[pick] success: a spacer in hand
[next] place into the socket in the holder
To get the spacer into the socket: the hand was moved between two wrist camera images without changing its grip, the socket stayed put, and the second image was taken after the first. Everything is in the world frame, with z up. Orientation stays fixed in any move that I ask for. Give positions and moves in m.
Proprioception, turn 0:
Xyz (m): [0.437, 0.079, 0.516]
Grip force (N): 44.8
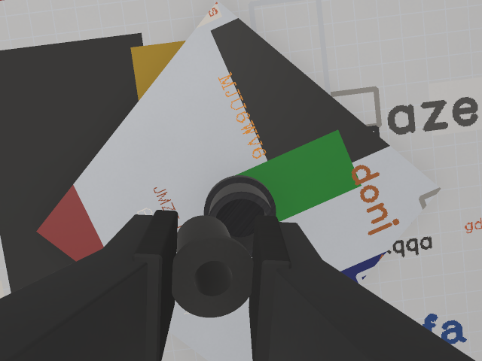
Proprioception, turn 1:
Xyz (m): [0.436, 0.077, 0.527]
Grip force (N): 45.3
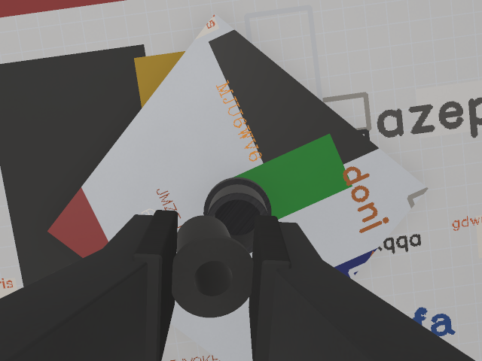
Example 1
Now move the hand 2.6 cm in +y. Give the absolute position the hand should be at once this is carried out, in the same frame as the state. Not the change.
[0.436, 0.103, 0.527]

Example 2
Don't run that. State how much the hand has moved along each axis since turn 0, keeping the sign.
[-0.001, -0.002, 0.011]

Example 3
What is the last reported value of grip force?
45.3 N
